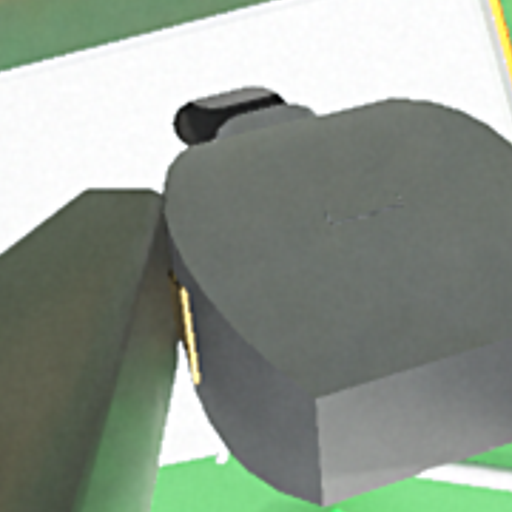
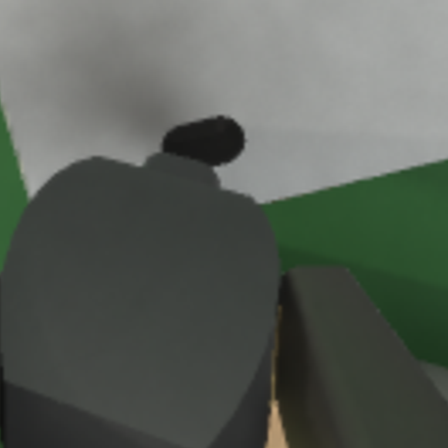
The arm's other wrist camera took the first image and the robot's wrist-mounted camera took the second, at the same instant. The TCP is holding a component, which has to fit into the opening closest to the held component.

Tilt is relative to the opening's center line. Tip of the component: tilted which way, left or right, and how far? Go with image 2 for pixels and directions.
21° to the right
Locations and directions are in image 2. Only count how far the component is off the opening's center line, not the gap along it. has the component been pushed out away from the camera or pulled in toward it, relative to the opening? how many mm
pushed out away from the camera, 0.6 mm
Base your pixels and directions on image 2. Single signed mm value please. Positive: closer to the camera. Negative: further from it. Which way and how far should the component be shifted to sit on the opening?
0.6
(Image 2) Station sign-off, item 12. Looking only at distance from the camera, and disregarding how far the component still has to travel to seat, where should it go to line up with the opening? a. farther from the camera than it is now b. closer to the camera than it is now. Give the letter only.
b
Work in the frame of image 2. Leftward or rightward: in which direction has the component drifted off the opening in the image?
Leftward
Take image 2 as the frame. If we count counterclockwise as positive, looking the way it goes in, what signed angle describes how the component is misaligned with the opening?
-16°
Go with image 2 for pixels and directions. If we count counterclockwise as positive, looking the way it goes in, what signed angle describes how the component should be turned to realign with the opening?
16°
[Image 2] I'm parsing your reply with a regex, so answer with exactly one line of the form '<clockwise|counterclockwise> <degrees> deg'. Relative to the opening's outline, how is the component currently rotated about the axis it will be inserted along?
clockwise 16 deg
